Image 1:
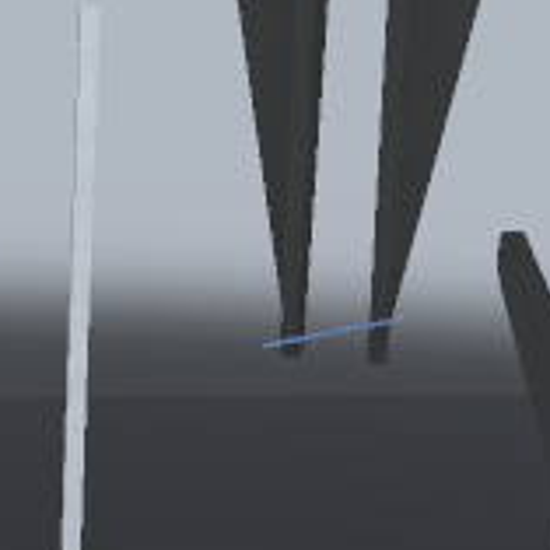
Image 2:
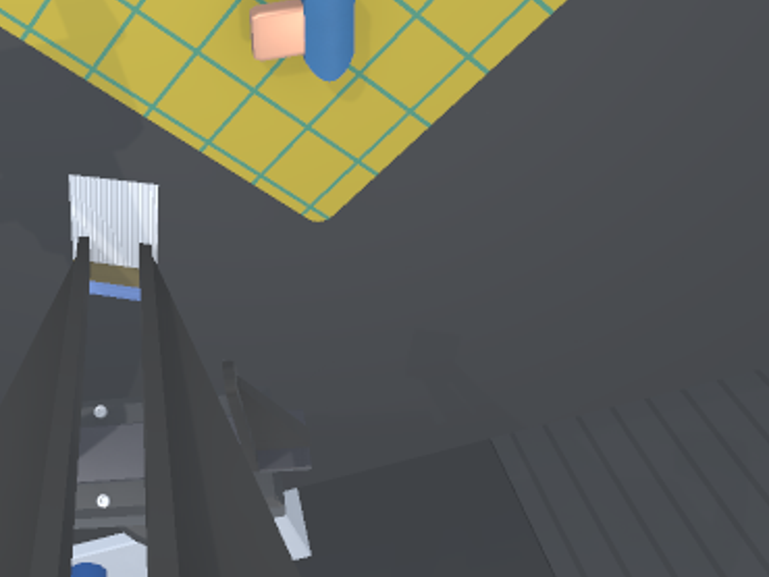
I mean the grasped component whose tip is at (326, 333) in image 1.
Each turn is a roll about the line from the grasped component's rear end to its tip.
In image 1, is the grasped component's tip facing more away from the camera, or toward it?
toward
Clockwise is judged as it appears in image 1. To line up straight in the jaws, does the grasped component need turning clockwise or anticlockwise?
clockwise
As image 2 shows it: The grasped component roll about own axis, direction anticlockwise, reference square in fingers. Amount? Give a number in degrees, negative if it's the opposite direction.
-15
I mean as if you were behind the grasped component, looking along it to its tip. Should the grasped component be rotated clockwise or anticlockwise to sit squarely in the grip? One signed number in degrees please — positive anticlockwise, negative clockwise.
15
